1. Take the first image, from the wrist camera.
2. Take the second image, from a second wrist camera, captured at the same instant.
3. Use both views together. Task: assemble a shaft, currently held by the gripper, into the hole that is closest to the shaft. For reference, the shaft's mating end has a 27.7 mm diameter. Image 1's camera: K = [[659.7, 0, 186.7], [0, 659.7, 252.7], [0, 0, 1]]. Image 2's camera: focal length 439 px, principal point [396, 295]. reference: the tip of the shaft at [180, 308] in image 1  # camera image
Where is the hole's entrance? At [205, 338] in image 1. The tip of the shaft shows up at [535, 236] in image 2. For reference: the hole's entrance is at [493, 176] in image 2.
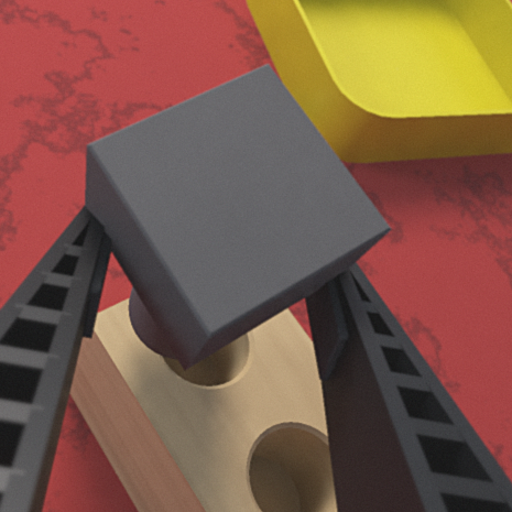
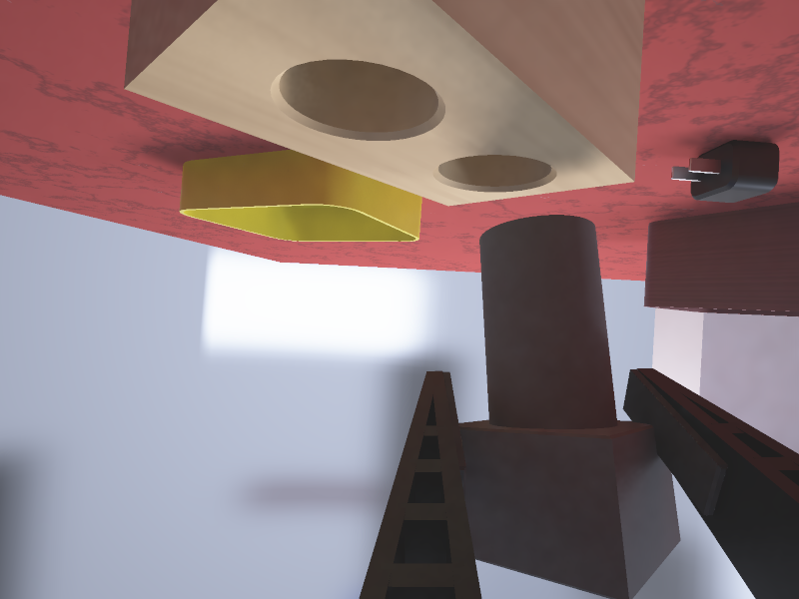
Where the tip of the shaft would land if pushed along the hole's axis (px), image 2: [539, 178]
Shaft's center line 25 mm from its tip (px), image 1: [195, 277]
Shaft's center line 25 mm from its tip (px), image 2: [543, 335]
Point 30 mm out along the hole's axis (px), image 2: [485, 293]
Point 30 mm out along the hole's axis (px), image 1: [239, 290]
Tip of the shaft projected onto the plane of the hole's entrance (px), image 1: [166, 331]

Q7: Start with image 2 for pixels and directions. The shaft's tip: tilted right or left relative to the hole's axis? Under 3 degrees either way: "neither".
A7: Left

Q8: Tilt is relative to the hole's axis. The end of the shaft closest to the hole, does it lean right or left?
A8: It leans left.

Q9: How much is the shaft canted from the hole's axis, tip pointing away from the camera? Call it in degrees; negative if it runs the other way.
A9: 9
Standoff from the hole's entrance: 15 mm
